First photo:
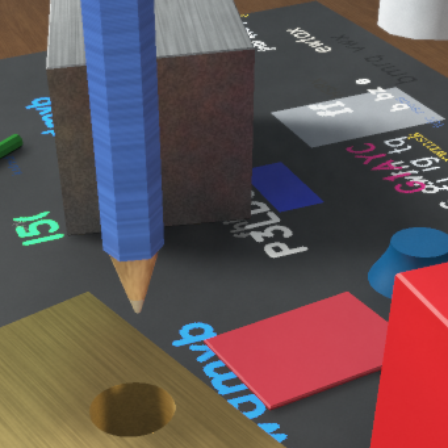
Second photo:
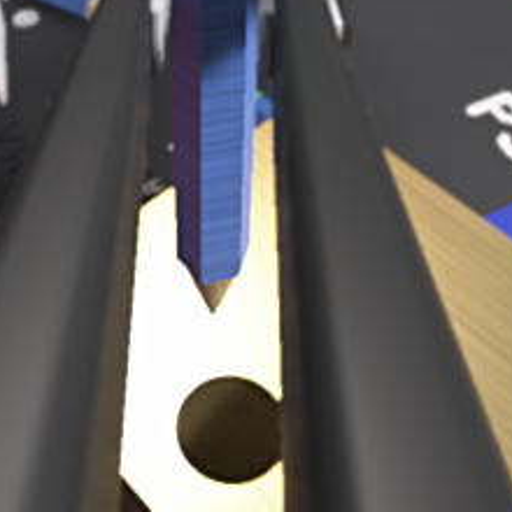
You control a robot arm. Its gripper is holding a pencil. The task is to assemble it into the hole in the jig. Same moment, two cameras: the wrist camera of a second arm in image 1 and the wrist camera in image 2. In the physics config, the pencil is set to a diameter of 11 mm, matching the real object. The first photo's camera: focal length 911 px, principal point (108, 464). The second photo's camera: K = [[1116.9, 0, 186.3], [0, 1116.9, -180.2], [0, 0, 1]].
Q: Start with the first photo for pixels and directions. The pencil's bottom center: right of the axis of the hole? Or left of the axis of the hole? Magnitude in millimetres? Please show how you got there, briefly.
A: Bottom at (137, 311), hole at (132, 408)
Gap along the axis ≈ 25.5 mm
Pushed straight in, it lands at (145, 415)
Its miss has a component of 12.8 px right
Scale that way ≈ 4.78 px/mm
Offset = 12.8 / 4.78 = 2.7 mm
So: 2.7 mm right

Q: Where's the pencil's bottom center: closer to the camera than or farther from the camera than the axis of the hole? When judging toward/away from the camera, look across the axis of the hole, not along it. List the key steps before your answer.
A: The first photo: bottom at (137, 311), hole at (132, 408)
The second photo: bottom at (212, 313), hole at (231, 427)
Let g be the gap along the axis, d the offset away from the first photo's camera, and s the offset to the right in the first photo
s ≈ 2.7 mm
In the first photo it looks 18.2 mm out along the axis: 0.78 g + 0.63 d - 0.01 s = 18.2
In the second photo it looks 14.6 mm out along the axis: 0.51 g - 0.83 d - 0.22 s = 14.6
Solving: g = 25.5 mm, d = -2.6 mm
So: closer
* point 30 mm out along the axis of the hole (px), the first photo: (121, 284)
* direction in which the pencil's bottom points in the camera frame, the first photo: [0.08, 0.74, 0.67]
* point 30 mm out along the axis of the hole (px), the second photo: (234, 305)
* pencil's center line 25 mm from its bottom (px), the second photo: (213, 196)
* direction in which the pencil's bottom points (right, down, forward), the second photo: [0.01, 0.86, 0.51]
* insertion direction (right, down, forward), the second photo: [0.00, 0.86, 0.51]
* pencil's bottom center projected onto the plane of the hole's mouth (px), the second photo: (211, 415)

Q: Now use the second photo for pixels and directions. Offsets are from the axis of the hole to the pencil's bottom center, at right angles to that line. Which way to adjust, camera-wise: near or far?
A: Near.
